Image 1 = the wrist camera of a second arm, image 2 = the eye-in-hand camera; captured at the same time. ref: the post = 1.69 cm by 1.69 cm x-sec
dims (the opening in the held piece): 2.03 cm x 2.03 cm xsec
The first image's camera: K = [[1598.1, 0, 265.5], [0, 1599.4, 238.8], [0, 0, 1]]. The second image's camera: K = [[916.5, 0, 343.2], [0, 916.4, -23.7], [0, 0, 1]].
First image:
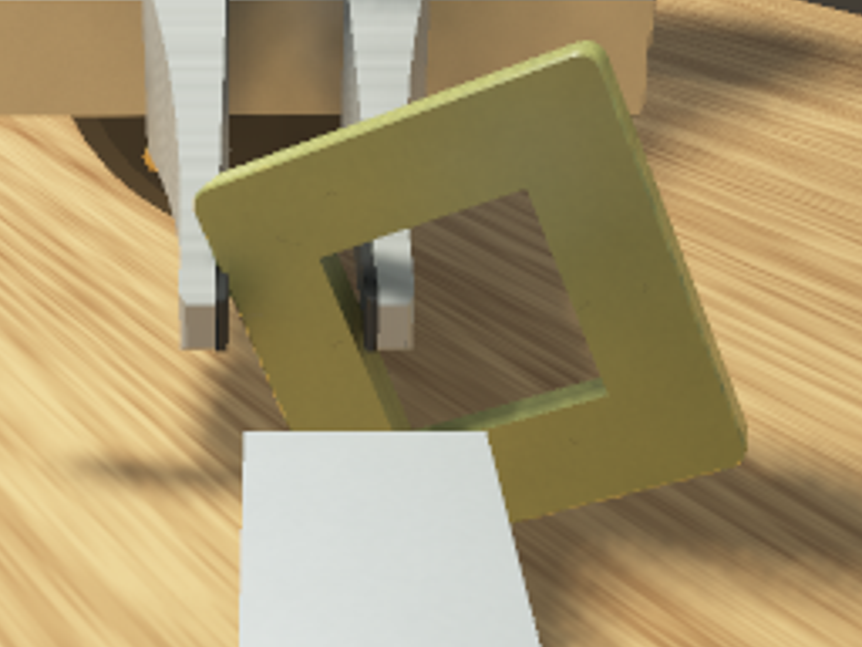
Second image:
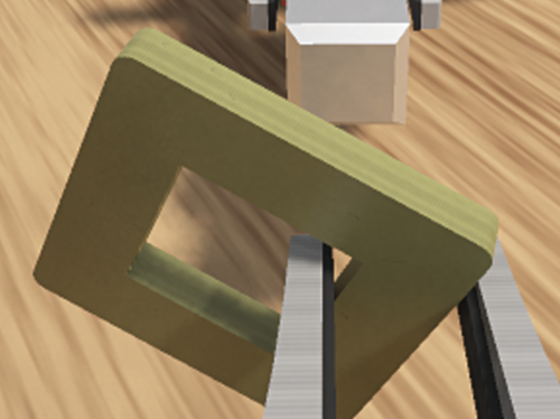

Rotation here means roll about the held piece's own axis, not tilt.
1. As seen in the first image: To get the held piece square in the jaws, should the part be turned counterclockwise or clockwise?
clockwise
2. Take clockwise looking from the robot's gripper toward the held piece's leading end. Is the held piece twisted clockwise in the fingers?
yes
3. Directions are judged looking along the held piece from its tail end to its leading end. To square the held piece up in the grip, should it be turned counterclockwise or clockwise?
counterclockwise
